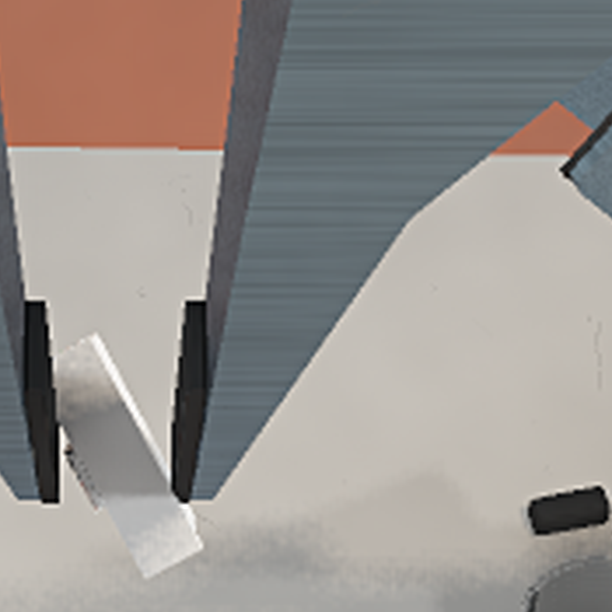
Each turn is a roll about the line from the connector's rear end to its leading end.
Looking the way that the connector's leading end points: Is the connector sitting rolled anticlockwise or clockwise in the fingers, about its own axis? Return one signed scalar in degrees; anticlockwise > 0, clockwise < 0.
+28.9
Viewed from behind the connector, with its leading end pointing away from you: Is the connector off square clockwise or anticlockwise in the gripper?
Anticlockwise
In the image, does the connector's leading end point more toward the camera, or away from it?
Away
